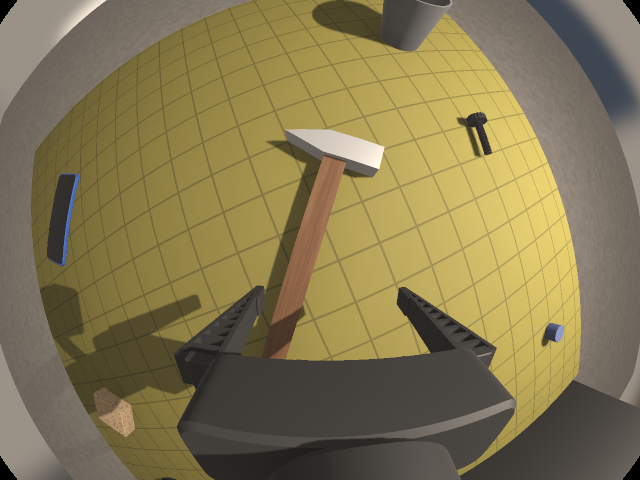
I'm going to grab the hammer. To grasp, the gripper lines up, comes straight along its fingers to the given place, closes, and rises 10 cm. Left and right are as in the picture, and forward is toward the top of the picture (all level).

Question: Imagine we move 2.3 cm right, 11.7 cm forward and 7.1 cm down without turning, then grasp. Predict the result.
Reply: It's held firmly, and lifts cleanly.

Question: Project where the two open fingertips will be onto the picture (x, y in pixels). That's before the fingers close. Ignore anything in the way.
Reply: (304, 164) and (391, 169)

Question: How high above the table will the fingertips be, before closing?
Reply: 1.0 cm
